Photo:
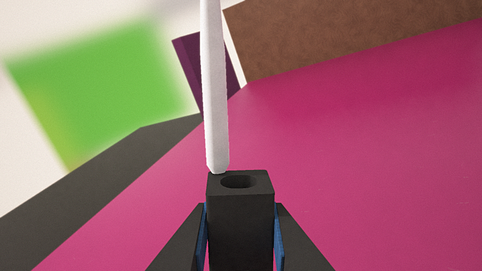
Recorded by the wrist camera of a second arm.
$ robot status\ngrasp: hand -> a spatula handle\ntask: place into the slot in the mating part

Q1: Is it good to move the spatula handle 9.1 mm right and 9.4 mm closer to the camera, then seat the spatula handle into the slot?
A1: Not yet. Swing the spatula handle's rear end 2.5° closer to the camera, pivoting on its leading end. Twist it 20.2° clockwise, as seen from its rear end. Then make that move, and push it straight in.
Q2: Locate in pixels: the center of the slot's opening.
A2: [238, 181]
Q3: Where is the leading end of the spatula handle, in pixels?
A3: [218, 171]
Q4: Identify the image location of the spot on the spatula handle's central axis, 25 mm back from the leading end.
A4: [216, 119]
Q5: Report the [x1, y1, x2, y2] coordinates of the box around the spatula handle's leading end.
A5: [212, 169, 225, 174]
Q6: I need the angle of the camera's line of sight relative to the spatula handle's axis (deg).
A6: 69.8
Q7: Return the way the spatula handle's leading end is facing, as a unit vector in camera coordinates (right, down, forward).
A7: [0.03, 0.98, 0.22]
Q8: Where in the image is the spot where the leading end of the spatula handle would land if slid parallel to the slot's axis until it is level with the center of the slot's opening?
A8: [218, 173]
